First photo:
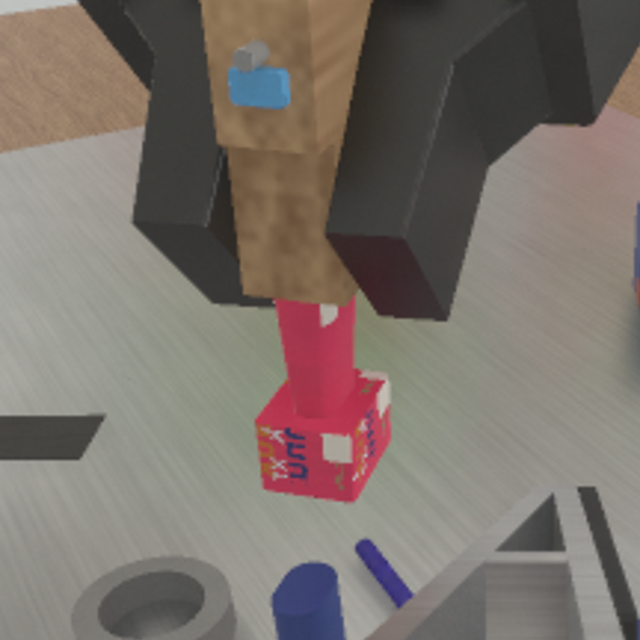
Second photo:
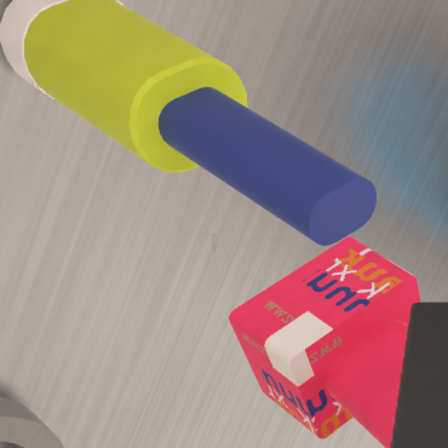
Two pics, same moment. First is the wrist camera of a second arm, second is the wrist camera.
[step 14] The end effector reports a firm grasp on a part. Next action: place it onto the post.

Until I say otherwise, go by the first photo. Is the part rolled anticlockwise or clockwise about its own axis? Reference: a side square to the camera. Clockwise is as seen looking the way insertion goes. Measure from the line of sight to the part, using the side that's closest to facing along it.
Clockwise

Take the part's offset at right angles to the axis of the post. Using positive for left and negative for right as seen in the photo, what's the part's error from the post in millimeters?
-5.7 mm

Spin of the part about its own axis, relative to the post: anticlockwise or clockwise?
Anticlockwise

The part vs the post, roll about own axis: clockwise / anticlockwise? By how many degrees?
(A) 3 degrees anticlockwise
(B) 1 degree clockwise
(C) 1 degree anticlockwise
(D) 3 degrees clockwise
A

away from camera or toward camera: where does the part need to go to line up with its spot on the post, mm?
toward camera, 13.7 mm

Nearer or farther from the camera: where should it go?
nearer

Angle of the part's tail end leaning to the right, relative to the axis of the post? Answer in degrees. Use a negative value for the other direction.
3

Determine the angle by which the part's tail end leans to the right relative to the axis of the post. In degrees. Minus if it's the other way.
3
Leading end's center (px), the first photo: (329, 463)
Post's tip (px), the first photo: (304, 587)
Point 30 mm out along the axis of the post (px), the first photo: (273, 393)
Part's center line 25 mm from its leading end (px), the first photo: (316, 298)
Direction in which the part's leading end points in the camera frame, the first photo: [-0.02, 0.82, 0.58]
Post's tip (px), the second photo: (343, 212)
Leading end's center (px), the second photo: (306, 315)
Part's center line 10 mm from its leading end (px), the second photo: (363, 355)
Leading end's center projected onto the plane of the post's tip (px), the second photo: (251, 275)
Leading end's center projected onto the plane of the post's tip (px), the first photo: (336, 522)
